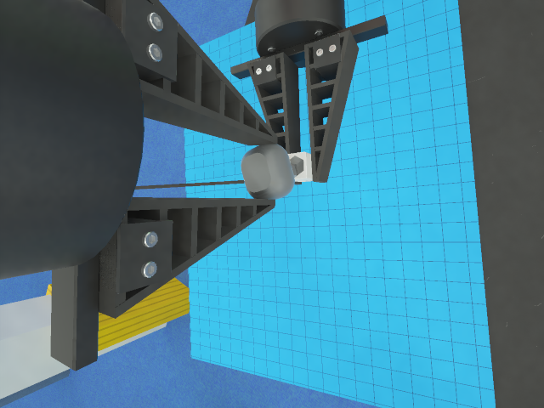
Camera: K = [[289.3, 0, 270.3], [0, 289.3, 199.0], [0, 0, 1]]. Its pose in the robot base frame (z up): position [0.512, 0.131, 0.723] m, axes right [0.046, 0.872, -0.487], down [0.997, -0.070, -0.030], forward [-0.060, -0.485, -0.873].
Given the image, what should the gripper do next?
Swing the held insert's tail end 4.7° toward the top of the picture, pivoting on its leading end. Turn it 11.8° clockwise, as seen from its tail end. Move the held insert 4.6 mm toward the top of the picture and 0.7 mm nearer to the camera. Then guide it straight in.

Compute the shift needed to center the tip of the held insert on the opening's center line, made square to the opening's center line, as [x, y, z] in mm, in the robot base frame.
[-4.2, 2.1, 0.1]

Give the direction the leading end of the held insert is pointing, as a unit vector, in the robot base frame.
[-0.11, 0.03, -0.99]

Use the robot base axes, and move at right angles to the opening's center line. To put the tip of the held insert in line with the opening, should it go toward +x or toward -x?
-x

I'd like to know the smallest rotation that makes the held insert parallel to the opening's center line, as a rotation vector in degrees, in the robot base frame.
[-1, -5, 0]
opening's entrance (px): (295, 166)
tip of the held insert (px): (290, 172)
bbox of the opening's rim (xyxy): [286, 156, 304, 176]
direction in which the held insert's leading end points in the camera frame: [0.50, -0.08, 0.86]
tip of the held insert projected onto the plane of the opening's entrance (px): (292, 173)
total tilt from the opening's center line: 4.7°
